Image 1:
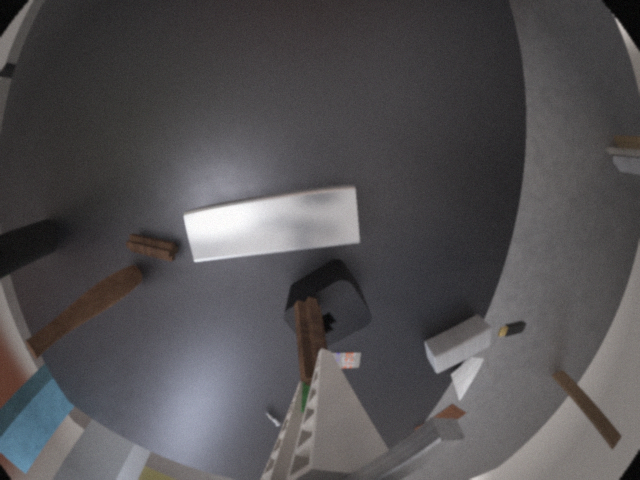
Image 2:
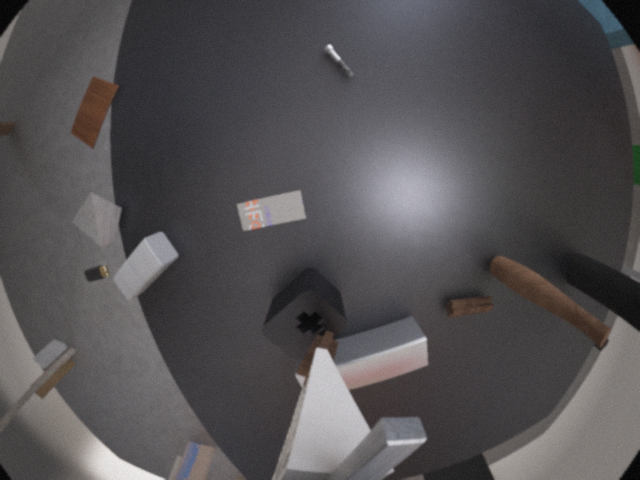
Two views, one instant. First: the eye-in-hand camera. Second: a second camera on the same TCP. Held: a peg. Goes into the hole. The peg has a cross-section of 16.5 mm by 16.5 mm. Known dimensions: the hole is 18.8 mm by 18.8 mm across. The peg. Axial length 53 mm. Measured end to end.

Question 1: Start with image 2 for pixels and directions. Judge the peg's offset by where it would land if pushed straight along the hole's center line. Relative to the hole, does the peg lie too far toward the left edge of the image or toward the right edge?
It lies too far toward the right edge.
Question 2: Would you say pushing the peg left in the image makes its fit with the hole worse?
No
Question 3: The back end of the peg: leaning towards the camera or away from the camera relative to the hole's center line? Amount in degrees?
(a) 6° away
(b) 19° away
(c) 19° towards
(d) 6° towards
c
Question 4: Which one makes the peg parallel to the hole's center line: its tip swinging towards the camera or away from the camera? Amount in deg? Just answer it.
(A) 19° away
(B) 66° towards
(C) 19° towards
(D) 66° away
C
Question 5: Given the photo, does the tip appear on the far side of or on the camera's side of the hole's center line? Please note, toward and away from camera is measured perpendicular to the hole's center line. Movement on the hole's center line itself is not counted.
far side
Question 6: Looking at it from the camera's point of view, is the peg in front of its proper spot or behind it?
behind
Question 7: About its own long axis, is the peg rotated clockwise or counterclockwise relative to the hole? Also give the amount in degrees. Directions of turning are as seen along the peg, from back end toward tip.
31° counterclockwise
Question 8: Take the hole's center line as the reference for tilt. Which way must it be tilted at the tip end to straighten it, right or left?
left
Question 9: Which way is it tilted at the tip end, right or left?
right
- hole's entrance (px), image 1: (321, 323)
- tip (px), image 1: (307, 305)
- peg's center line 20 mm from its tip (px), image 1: (310, 330)
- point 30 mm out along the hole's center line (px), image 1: (322, 350)
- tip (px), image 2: (326, 341)
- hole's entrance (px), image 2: (309, 323)
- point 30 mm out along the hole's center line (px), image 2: (308, 351)
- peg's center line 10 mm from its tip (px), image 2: (324, 346)
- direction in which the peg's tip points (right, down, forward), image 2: [0.18, 0.04, 0.98]
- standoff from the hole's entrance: 3.1 mm
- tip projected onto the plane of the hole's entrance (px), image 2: (326, 339)
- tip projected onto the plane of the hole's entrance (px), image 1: (307, 303)
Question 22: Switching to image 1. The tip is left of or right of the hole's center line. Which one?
left
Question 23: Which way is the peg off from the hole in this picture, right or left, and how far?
Left, 9.7 mm
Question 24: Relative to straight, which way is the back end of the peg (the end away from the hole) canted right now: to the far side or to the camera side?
Far side
